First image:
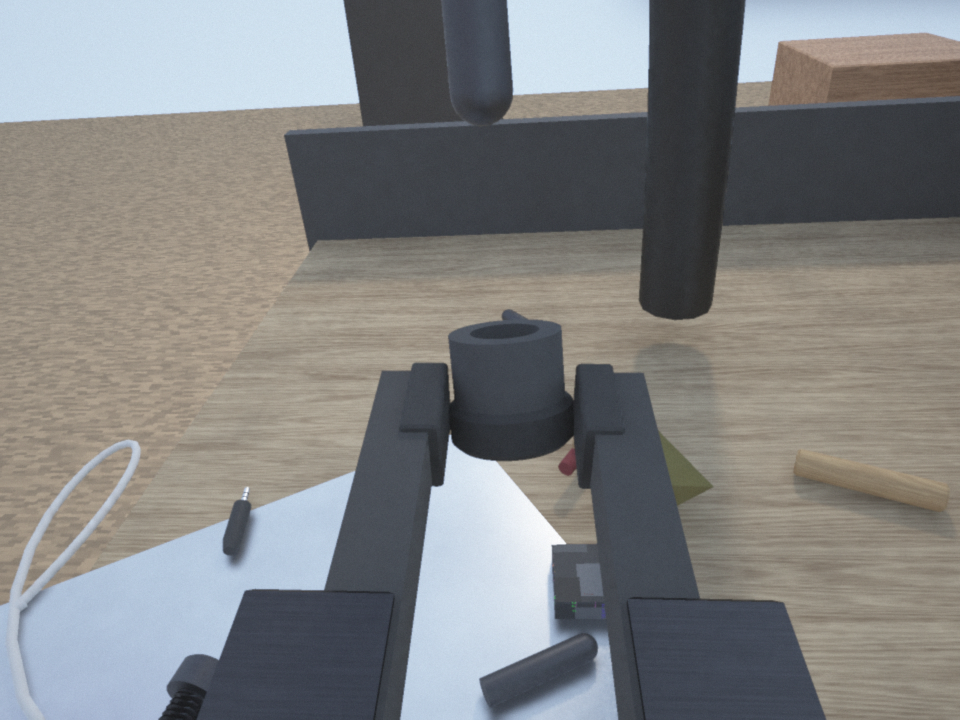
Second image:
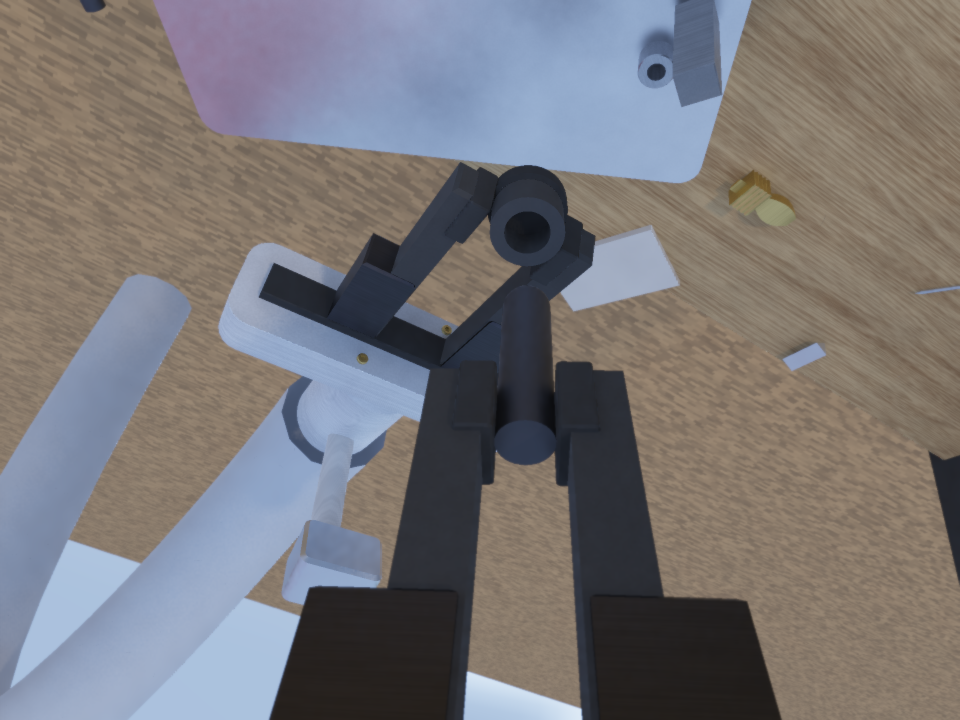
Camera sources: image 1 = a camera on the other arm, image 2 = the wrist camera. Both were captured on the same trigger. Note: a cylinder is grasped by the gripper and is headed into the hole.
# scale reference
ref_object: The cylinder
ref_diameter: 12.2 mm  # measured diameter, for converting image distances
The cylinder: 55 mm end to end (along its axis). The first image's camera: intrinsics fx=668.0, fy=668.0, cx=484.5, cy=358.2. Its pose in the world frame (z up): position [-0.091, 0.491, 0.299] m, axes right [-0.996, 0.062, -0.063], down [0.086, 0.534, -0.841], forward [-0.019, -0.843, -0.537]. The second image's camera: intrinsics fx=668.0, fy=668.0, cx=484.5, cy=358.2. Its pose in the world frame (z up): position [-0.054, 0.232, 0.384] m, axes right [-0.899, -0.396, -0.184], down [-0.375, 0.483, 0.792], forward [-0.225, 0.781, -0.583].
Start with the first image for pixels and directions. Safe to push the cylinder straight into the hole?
Not yet. Shift the cylinder 0.8 mm right and 1.4 mm toward the camera. Then slide it straight in.
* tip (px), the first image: x=484, y=125
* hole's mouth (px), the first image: x=504, y=331
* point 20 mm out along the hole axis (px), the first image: x=496, y=233
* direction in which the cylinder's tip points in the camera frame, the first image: [0.08, 0.97, 0.25]
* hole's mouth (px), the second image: x=527, y=232
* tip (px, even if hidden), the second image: x=526, y=296
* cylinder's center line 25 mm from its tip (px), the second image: x=526, y=353
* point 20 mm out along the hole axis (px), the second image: x=527, y=264
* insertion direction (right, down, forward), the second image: [0.06, -0.60, 0.80]
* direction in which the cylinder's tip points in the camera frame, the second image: [0.06, -0.60, 0.80]
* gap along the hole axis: 40.7 mm
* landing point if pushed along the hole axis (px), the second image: x=527, y=228
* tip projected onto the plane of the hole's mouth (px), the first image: x=500, y=329
